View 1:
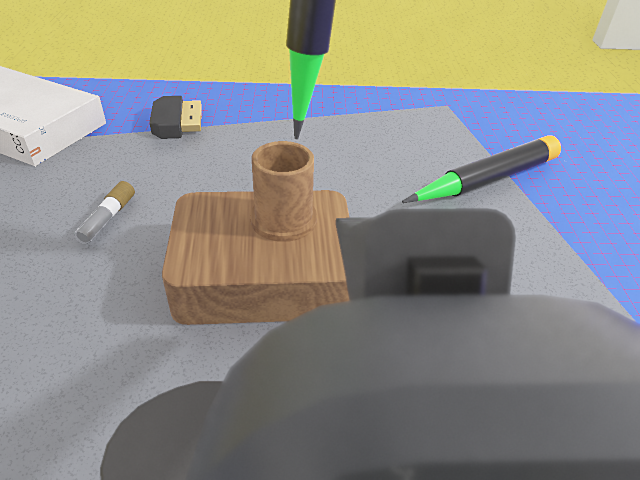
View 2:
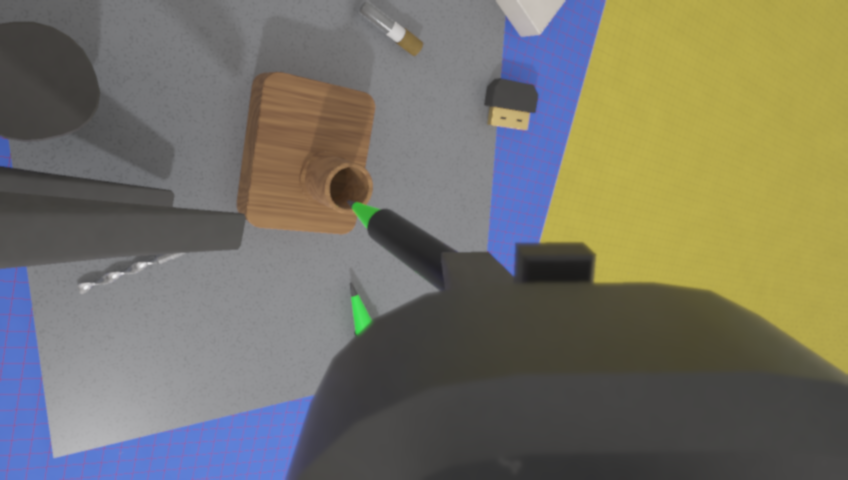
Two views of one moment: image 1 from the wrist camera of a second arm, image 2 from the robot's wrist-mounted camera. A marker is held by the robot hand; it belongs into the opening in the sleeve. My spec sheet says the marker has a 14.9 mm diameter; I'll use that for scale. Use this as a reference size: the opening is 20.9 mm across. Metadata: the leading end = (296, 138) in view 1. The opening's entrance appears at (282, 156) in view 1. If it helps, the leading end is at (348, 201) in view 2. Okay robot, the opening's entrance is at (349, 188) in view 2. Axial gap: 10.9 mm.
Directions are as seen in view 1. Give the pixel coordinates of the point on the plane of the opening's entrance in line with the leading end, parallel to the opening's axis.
(296, 162)
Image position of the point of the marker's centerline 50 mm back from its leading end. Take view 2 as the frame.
(400, 237)
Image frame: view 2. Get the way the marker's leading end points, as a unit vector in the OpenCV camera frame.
[-0.52, -0.34, 0.79]
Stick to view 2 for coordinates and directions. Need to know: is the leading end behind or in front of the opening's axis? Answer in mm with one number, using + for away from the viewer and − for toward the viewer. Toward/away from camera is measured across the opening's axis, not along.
-2.9
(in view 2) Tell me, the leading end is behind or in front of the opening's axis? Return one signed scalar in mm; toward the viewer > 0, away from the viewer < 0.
2.9
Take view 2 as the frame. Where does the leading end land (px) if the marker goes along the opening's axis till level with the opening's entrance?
(340, 197)
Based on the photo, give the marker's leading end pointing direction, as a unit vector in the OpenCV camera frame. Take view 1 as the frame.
[-0.13, 0.76, 0.64]
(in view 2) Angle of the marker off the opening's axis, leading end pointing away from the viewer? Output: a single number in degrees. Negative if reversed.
-3
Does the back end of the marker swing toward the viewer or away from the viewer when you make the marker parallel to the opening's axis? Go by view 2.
Toward
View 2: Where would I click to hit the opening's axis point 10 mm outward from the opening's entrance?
(358, 191)
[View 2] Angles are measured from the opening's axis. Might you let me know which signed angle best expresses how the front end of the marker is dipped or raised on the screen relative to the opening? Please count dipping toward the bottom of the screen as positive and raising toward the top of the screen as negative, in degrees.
-5°
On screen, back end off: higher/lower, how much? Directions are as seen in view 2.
Lower, 5°
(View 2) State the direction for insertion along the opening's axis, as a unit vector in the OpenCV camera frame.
[-0.51, -0.24, 0.83]
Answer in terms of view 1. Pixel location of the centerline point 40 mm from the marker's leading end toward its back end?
(309, 32)
